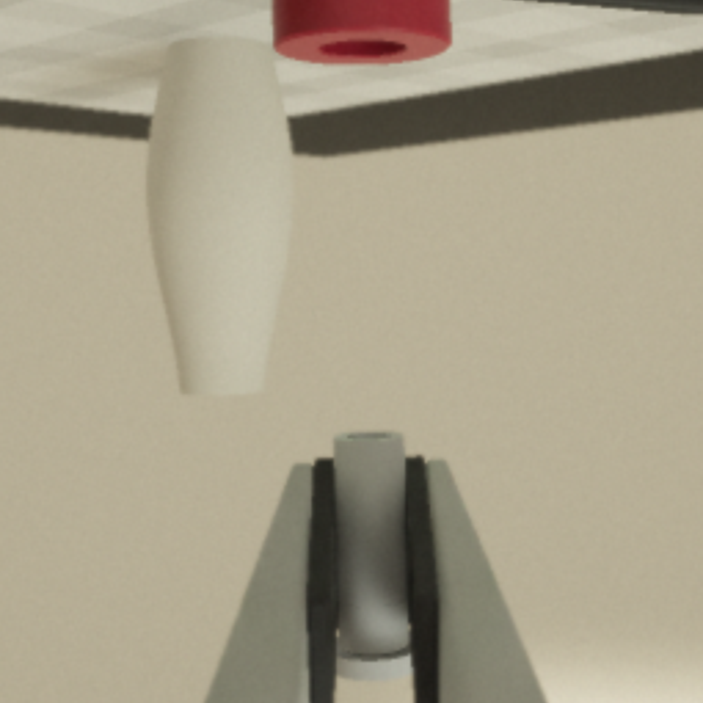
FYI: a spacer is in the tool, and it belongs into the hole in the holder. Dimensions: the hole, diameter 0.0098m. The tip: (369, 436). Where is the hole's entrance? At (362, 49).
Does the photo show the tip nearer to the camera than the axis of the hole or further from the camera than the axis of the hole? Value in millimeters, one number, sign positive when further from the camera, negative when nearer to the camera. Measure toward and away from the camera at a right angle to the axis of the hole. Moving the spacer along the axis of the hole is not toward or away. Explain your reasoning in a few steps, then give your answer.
Tip at (369, 436), hole at (362, 49)
Gap along the axis ≈ 42.1 mm
Pushed straight in, it lands at (361, 48)
Its miss has a component of 0.9 px nearer to the camera
Scale that way ≈ 1.79 px/mm
Offset = 0.9 / 1.79 = 0.5 mm
Final answer: -0.5
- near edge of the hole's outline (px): (362, 40)
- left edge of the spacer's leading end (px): (333, 437)
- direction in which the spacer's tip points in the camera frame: [-0.02, -1.00, 0.06]
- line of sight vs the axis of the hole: 79 deg
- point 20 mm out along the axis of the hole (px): (366, 229)
